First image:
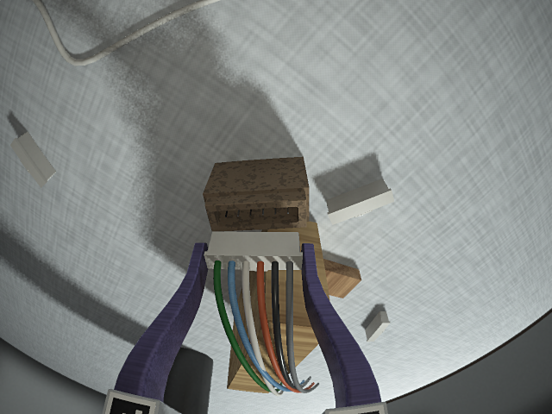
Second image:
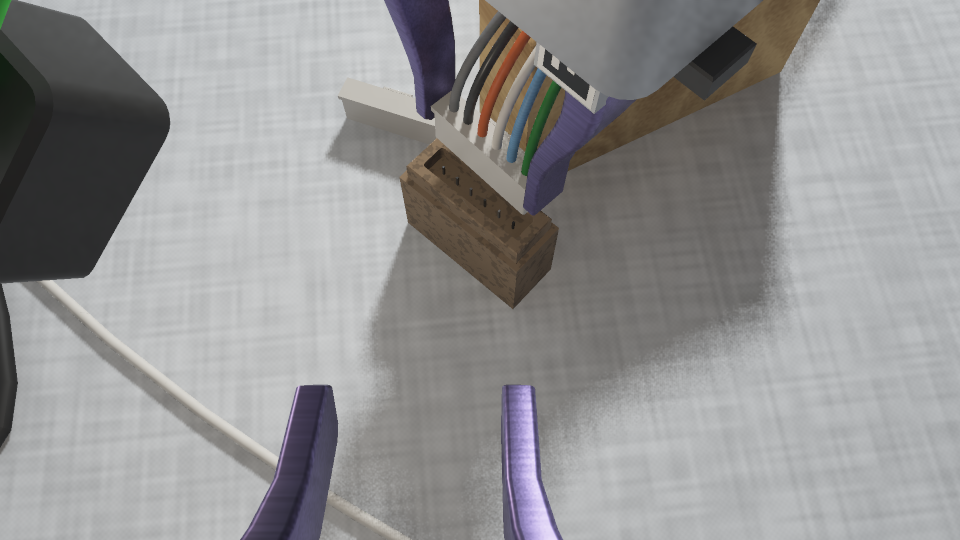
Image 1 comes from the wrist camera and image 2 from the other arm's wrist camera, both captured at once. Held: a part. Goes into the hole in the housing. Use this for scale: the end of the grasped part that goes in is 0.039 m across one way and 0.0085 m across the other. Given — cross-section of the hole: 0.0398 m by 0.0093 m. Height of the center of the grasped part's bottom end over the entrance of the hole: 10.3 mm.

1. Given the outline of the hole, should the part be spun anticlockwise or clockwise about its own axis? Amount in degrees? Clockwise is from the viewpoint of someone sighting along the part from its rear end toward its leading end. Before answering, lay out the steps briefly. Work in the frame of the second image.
Across its leading end, its midline runs from (444, 128) to (533, 207)
Matched to the hole, that would run from (441, 131) to (536, 204)
So it's rolled about 4° clockwise
Answer: anticlockwise, 4°
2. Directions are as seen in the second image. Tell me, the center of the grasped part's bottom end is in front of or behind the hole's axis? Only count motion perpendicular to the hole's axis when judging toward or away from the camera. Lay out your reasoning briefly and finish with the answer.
The second image: leading end at (487, 167), hole at (477, 191)
The first image: leading end at (255, 238), hole at (256, 216)
Let g be the gap along the axis, d the offset away from the second image's camera, and s the offset to the right in the second image
s ≈ 3.0 mm
In the second image it looks 7.5 mm out along the axis: 0.49 g + 0.87 d - 0.01 s = 7.5
In the first image it looks 0.4 mm across the axis (right is positive): 0.79 d - 0.61 s = 0.4
Solving: g = 10.4 mm, d = 2.8 mm
Answer: behind
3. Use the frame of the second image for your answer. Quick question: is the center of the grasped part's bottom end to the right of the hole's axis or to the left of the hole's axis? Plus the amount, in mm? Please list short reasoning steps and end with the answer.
Leading end at (487, 167), hole at (477, 191)
Gap along the axis ≈ 10.3 mm
Pushed straight in, it lands at (487, 184)
Its miss has a component of 9.6 px to the right
Scale that way ≈ 3.15 px/mm
Offset = 9.6 / 3.15 = 3.0 mm
Answer: right, 3.0 mm
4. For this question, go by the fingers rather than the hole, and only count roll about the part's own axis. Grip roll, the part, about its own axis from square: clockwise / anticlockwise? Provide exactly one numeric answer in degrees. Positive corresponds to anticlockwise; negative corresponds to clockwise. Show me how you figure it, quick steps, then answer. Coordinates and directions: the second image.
Across its leading end, its midline runs from (444, 128) to (533, 207)
Square in the fingers, that would run from (444, 128) to (533, 207)
So it's rolled about 0°
Answer: 0
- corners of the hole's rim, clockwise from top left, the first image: (213, 211), (298, 206), (298, 222), (217, 226)
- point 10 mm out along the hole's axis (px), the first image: (255, 230)
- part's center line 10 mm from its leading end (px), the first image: (254, 254)
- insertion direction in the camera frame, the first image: [0.00, -0.59, 0.81]
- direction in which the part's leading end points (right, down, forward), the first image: [0.00, -0.62, 0.78]
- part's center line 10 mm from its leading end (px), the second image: (488, 148)
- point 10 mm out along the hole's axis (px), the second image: (477, 175)
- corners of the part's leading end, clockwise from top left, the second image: (434, 136), (454, 120), (543, 199), (523, 216)
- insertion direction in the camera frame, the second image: [0.00, 0.39, 0.92]
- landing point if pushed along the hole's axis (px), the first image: (256, 223)
